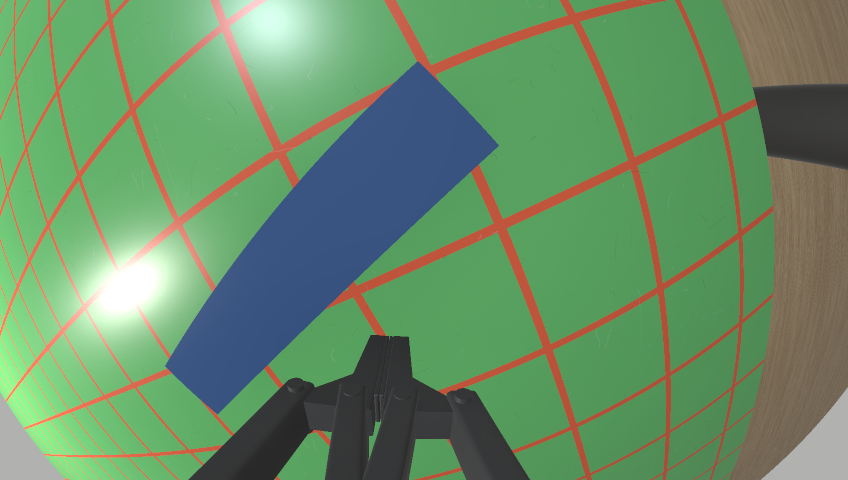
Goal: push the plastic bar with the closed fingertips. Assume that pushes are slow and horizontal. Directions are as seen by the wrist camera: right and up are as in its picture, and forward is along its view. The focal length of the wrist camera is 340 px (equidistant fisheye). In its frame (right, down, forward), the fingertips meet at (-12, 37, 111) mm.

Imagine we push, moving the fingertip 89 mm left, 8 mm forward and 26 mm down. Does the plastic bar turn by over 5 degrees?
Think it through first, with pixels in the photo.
The push goes from (389, 348) to (196, 382).
In the photo, it goes mostly left.
The center of mass is at (290, 272). Projected to the push's height, it's at (287, 275).
The push's line passes below the center of mass.
Pushing left, below the center of mass, turns it clockwise.
Answer: Yes
